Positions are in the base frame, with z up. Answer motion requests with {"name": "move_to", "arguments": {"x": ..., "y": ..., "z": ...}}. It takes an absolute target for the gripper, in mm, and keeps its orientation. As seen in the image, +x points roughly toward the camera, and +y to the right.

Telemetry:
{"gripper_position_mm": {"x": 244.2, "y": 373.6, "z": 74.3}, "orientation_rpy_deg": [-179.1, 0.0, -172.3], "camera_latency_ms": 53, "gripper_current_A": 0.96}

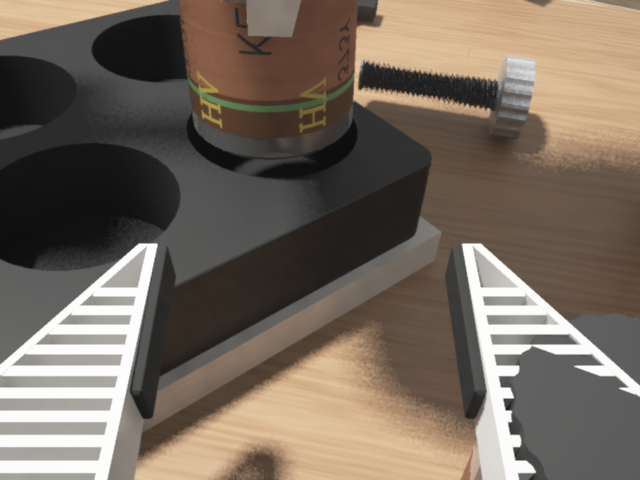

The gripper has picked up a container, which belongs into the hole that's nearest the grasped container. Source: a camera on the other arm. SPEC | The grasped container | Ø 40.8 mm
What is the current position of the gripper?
{"x": 244.2, "y": 373.6, "z": 74.3}
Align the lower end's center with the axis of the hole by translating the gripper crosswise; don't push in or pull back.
{"name": "move_to", "arguments": {"x": 241.4, "y": 373.3, "z": 74.3}}
